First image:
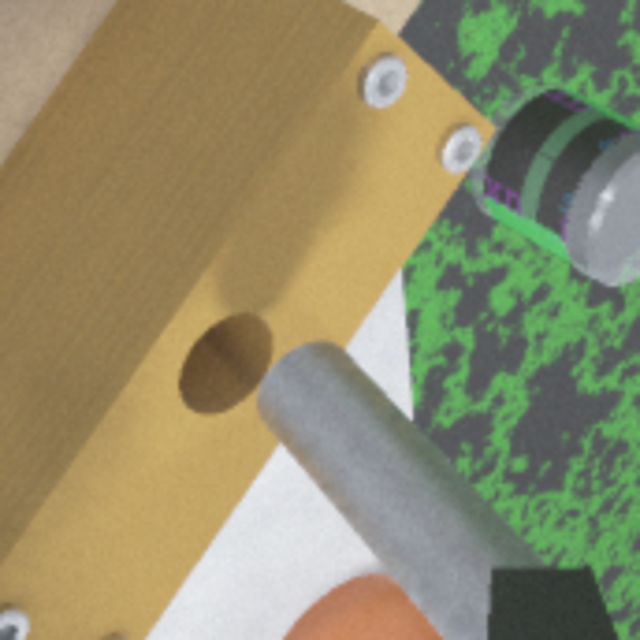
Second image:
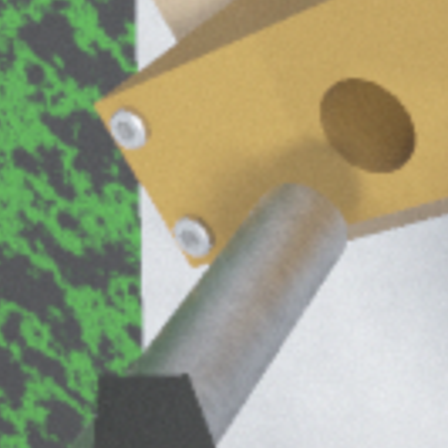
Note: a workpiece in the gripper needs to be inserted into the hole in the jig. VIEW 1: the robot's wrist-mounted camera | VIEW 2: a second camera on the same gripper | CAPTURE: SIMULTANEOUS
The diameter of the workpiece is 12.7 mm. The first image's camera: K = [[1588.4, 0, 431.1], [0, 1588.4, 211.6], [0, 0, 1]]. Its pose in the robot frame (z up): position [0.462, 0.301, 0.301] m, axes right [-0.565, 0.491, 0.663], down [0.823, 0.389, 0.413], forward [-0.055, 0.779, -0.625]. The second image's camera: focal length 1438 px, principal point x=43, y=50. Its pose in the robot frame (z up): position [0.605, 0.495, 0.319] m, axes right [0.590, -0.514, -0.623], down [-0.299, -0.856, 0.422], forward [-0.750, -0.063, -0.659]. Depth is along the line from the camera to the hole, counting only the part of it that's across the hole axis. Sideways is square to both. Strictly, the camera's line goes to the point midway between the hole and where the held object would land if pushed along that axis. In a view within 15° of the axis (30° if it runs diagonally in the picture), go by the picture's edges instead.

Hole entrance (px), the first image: x=227, y=364
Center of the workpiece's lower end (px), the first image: x=304, y=386
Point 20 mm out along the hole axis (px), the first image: x=326, y=444
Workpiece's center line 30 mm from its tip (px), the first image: x=447, y=547
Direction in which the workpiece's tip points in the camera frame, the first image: [-0.55, -0.49, 0.68]
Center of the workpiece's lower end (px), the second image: x=301, y=225
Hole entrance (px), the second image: x=366, y=126
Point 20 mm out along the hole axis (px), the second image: x=291, y=198
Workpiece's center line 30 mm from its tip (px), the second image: x=204, y=362
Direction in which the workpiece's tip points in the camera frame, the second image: [0.51, -0.44, 0.74]
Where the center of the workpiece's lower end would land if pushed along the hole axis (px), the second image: x=361, y=166
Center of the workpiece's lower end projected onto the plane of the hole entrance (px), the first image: x=223, y=322
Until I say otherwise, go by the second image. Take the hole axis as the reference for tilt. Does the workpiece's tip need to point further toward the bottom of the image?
Yes
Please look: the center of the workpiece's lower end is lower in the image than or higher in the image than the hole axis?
Lower
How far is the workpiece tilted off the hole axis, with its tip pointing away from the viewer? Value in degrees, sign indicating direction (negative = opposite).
6
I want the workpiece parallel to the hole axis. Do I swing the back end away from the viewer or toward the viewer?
Away
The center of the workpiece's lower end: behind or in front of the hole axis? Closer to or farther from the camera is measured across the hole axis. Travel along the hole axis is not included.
Behind
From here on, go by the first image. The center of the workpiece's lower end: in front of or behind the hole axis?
In front
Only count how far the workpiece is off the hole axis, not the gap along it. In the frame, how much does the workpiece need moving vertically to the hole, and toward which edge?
3.7 mm, toward the bottom edge
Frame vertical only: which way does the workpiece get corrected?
Toward the bottom
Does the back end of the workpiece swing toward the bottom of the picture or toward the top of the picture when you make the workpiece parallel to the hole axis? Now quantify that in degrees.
Up, 8°
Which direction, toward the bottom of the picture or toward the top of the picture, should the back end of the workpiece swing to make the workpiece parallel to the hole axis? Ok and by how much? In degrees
Up, 8°
